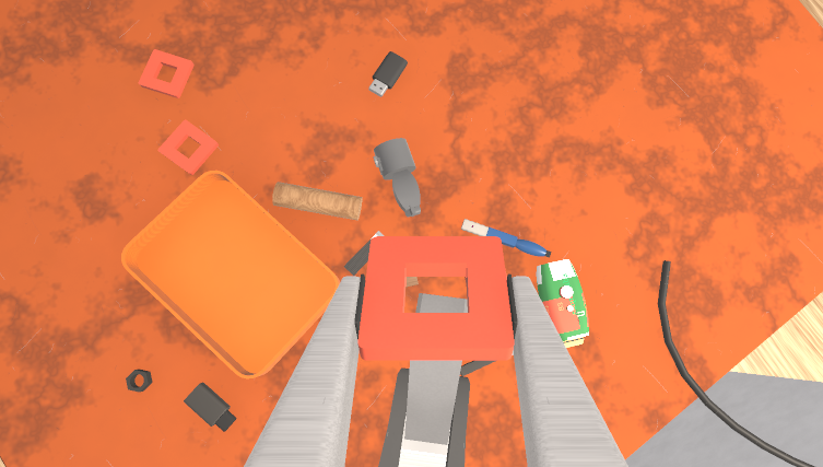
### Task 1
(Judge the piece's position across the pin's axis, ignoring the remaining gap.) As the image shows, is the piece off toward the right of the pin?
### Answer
No
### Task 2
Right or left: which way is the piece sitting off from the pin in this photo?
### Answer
left
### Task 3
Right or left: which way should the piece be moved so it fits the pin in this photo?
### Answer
right
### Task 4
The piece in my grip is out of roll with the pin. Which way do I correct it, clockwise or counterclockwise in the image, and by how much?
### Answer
Clockwise, by 6°.
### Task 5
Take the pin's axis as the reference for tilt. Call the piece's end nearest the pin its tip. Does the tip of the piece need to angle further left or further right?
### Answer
Further left
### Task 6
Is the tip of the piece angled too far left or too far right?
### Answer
Too far right
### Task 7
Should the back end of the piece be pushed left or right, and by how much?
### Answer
Right, 4°
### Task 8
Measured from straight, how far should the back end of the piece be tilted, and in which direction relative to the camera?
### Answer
5°, away from the camera
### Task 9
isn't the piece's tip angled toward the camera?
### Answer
no
